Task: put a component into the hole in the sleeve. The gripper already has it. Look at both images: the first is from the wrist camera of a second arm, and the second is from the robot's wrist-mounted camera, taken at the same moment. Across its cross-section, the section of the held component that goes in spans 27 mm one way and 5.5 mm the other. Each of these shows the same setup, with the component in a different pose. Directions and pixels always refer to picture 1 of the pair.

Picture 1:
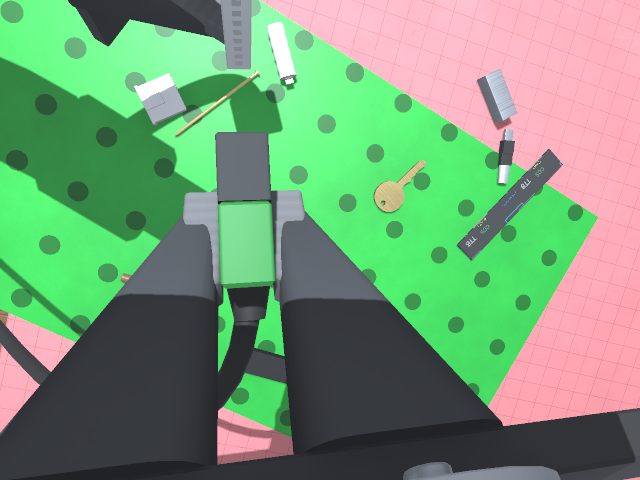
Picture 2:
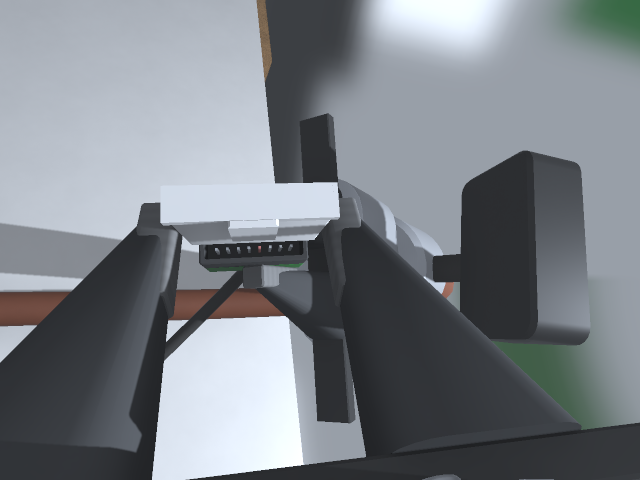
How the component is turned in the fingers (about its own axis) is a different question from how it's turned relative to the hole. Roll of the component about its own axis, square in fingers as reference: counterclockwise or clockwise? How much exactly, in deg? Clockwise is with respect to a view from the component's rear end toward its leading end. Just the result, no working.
0.0°
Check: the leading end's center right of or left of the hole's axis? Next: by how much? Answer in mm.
0.0 mm
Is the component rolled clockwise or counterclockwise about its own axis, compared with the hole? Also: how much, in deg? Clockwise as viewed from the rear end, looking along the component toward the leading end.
0.0°
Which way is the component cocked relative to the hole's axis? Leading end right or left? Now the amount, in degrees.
0.0°

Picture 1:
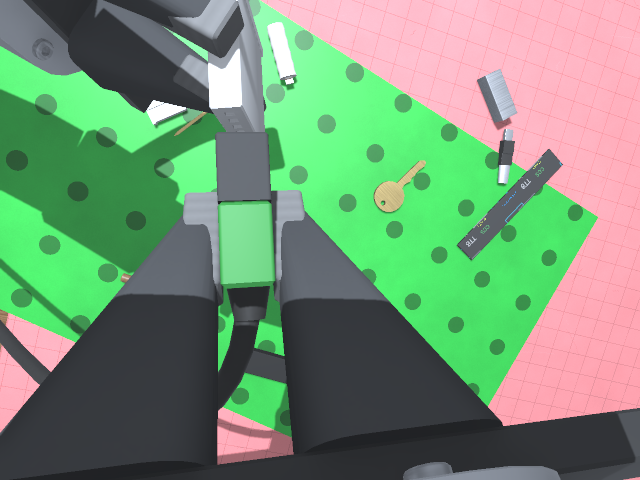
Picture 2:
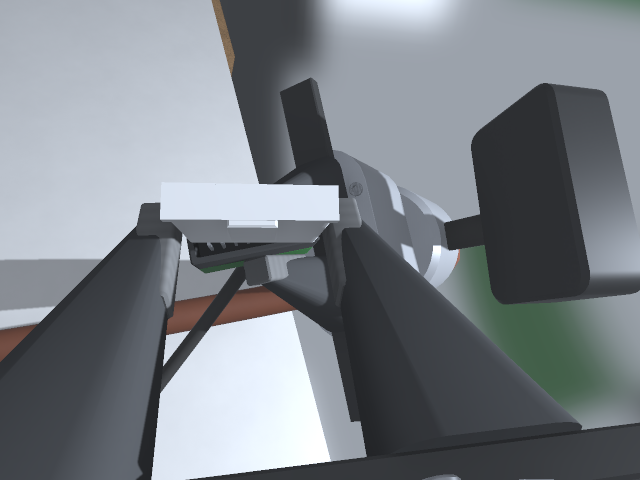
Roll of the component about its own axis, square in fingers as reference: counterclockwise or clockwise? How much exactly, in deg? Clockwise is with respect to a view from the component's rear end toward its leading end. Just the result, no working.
2.4° clockwise
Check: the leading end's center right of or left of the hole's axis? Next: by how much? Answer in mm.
0.1 mm right
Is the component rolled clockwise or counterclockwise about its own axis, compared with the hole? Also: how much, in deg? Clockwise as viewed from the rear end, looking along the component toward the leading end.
11.0° clockwise
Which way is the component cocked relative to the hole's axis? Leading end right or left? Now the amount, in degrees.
0.0°

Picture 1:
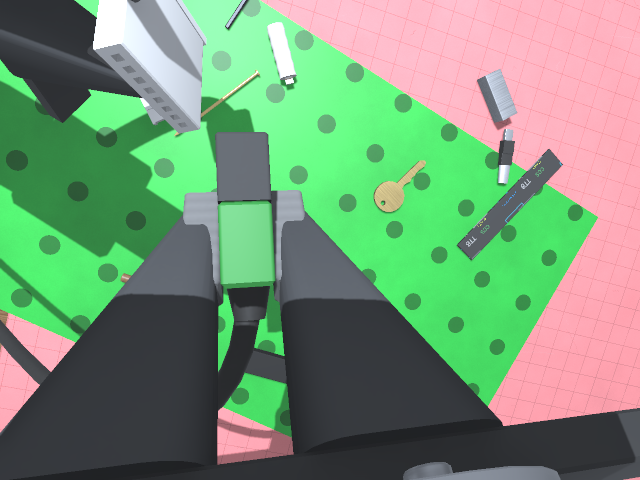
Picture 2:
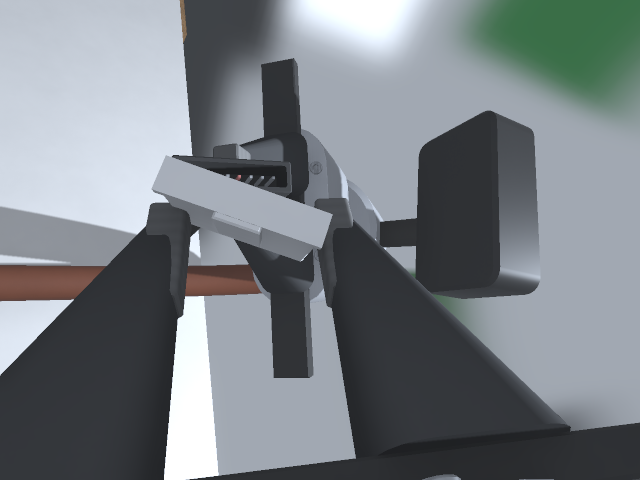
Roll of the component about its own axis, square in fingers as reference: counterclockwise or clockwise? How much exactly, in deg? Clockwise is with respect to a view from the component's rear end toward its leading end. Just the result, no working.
21.8° clockwise
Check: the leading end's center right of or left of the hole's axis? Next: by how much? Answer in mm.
16.2 mm left
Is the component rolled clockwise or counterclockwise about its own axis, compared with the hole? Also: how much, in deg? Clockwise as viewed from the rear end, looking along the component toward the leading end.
21.8° clockwise
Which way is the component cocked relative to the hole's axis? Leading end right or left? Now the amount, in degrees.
3.2° left
